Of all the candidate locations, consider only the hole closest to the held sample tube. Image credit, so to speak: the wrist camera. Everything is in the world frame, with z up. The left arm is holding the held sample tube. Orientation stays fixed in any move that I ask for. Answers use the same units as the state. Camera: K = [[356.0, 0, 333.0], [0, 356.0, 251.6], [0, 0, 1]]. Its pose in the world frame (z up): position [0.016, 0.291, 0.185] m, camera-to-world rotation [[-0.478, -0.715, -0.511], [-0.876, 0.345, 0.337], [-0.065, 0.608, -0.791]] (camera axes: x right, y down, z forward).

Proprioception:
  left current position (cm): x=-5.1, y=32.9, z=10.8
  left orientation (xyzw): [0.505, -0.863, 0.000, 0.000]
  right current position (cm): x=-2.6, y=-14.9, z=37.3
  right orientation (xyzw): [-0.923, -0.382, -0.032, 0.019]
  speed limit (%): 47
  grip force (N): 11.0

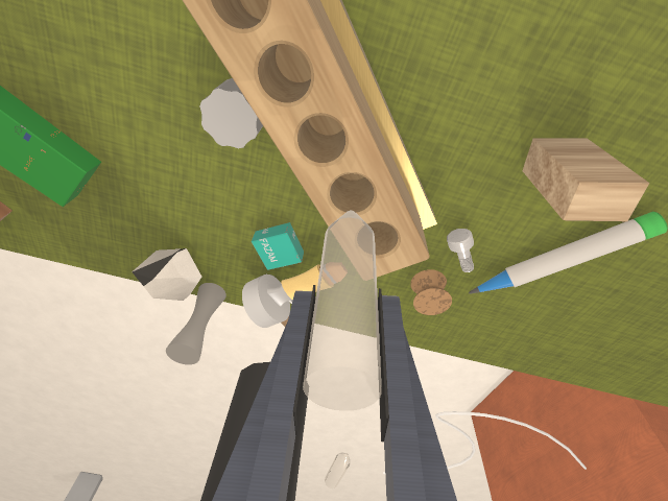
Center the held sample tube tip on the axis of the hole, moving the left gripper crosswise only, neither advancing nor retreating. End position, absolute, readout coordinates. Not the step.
x=-5.1, y=32.9, z=10.8
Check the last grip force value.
11.0 N
